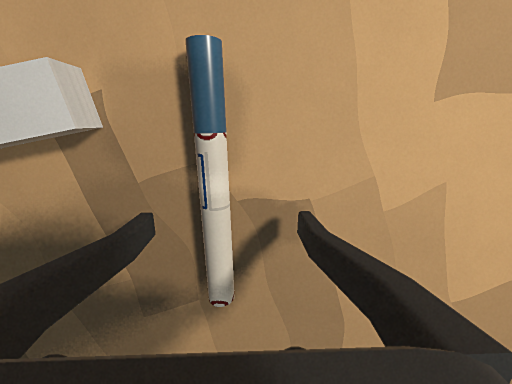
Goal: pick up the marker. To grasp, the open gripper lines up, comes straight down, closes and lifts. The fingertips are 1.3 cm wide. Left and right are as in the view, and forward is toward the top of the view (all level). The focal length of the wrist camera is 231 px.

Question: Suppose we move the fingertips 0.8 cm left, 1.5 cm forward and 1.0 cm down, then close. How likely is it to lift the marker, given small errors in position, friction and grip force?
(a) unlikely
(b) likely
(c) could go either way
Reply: b
